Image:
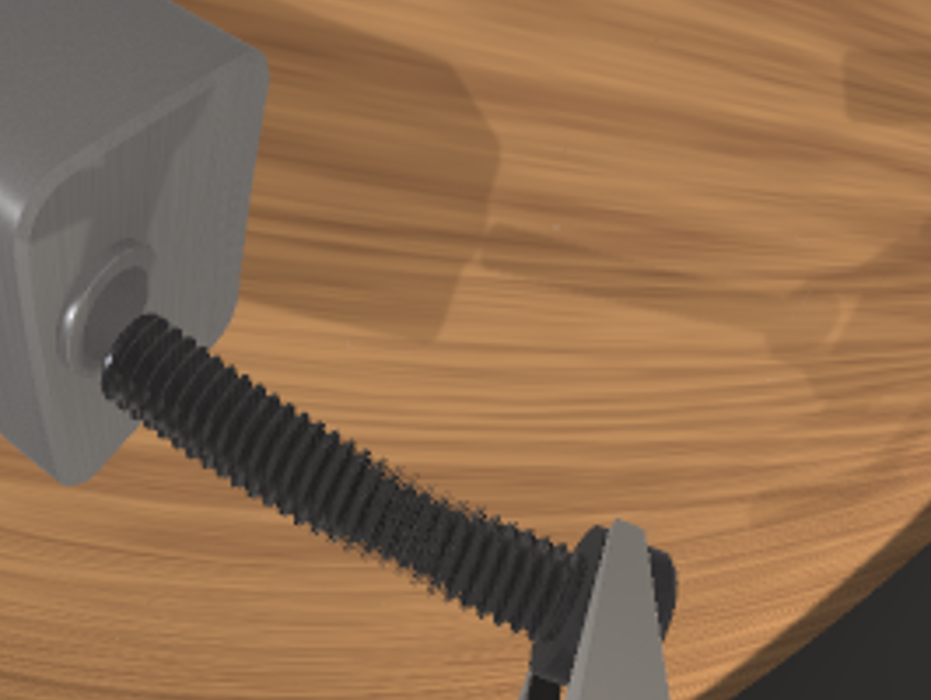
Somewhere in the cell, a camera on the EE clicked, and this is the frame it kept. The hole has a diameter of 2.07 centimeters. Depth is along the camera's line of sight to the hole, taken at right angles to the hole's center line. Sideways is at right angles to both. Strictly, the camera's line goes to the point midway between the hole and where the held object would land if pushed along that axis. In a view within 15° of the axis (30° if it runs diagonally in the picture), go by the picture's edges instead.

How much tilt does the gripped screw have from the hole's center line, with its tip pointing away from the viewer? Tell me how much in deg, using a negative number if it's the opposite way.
-2
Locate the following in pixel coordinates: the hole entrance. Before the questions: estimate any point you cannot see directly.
(117, 314)
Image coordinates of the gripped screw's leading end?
(129, 354)
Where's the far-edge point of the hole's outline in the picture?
(135, 328)
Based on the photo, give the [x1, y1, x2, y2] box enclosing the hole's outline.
[82, 266, 149, 361]
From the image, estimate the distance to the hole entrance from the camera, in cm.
16.2 cm
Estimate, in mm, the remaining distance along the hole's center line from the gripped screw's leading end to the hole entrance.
5.4 mm
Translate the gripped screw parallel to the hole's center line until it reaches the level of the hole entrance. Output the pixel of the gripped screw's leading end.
(108, 338)
